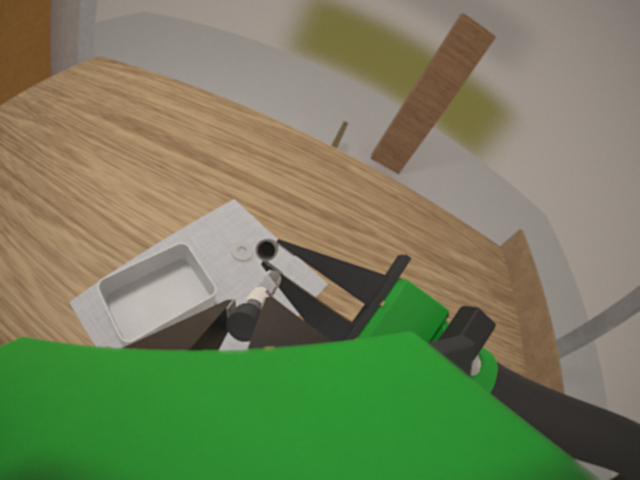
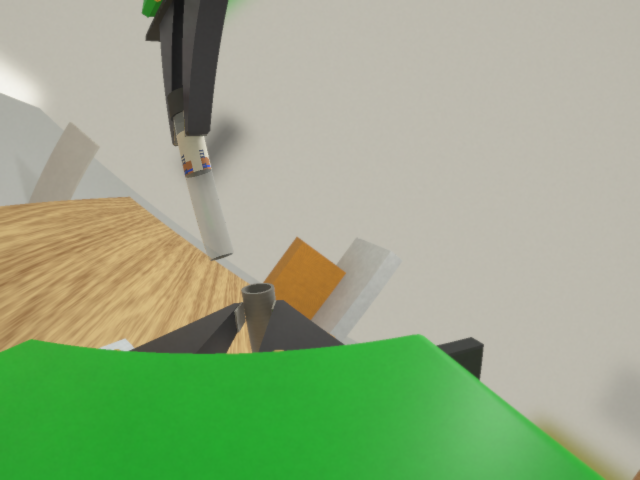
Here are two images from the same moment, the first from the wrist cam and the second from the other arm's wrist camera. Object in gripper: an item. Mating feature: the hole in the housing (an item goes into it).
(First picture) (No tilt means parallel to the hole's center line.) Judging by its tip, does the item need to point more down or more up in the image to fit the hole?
down
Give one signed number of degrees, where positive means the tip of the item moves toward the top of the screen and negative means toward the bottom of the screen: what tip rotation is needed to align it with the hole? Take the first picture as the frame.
-8
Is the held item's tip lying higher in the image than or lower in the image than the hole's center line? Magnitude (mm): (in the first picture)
Lower, 18 mm
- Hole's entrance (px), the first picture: (266, 250)
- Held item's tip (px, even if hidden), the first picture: (272, 278)
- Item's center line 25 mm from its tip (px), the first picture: (265, 290)
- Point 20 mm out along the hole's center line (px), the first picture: (264, 251)
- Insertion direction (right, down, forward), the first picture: [-0.12, -0.01, 0.99]
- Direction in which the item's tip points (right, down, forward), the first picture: [0.01, -0.15, 0.99]
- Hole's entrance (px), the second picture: (257, 288)
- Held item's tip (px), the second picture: (221, 256)
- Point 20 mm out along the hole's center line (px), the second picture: (252, 248)
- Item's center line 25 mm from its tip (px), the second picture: (205, 201)
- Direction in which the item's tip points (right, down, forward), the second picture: [0.26, 0.95, 0.16]
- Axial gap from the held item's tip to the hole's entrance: 20 mm
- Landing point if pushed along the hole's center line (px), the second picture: (228, 300)
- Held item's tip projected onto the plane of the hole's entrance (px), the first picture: (273, 274)
